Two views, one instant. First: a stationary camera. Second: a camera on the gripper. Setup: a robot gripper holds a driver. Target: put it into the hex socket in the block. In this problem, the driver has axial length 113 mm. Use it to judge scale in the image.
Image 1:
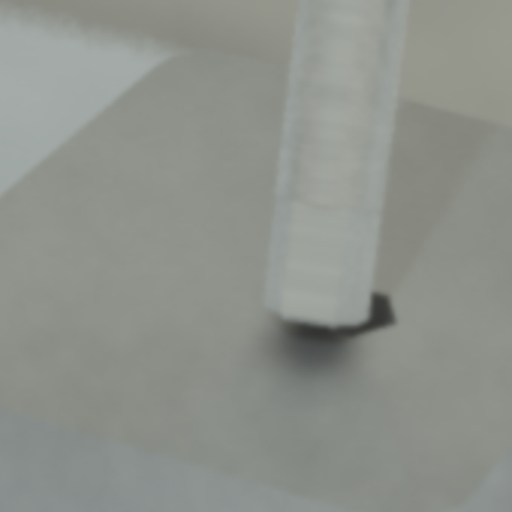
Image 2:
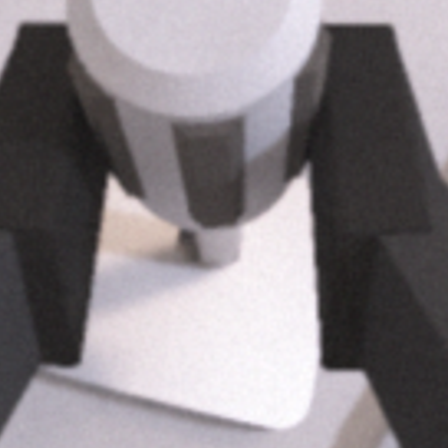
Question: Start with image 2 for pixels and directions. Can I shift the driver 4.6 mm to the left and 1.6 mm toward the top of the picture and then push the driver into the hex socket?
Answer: Not yet. Tilt the driver's back end 20° to the right, pivoting on its leading end. Turn it 11° clockwise, as seen from its back end. Then make that move, and guide it straight in.
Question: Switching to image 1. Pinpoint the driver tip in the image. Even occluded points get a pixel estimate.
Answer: (314, 317)
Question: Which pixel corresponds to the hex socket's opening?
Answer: (344, 309)
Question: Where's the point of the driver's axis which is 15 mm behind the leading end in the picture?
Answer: (336, 138)
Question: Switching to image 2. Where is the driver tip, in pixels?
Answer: (221, 249)
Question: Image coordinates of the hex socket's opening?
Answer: (197, 241)
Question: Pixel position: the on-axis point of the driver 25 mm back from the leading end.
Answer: (217, 217)
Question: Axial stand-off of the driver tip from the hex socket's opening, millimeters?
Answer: 1.3 mm
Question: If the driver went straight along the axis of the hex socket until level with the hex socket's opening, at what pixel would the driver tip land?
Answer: (219, 251)
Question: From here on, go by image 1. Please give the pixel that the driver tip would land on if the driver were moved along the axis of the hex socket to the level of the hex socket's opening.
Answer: (313, 331)
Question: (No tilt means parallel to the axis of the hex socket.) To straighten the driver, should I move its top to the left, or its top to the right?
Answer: Top to the left
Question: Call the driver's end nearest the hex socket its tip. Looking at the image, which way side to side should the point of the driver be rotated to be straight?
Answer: Right
